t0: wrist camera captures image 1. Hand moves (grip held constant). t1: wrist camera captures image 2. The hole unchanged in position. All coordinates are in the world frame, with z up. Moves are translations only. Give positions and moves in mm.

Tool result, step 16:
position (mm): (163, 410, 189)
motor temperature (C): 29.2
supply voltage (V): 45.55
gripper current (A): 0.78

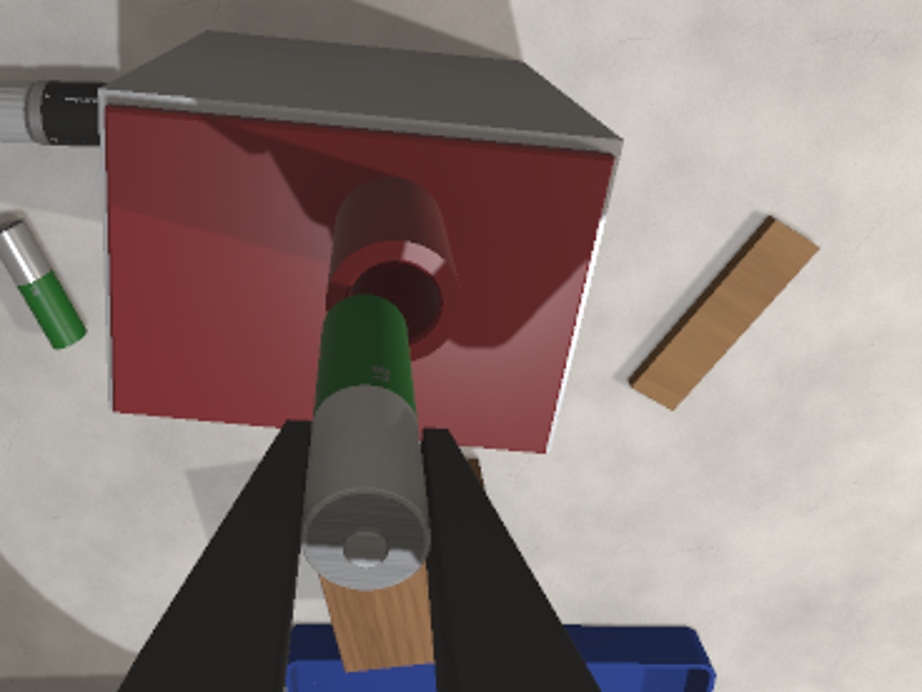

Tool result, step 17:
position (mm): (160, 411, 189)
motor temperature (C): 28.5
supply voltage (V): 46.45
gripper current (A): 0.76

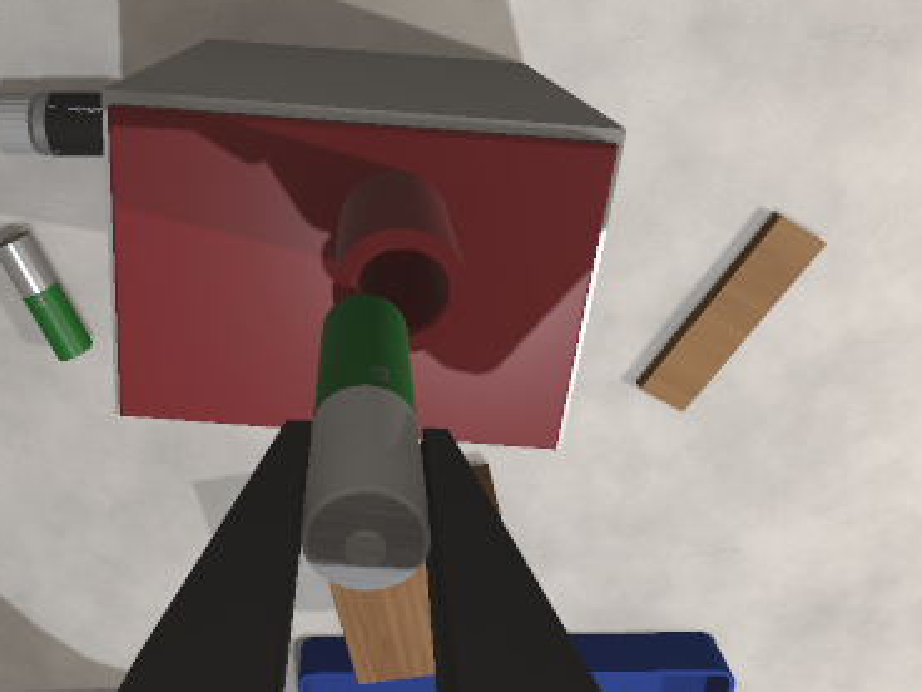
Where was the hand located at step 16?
(163, 410, 189)

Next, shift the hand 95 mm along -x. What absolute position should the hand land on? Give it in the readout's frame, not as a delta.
(65, 411, 189)
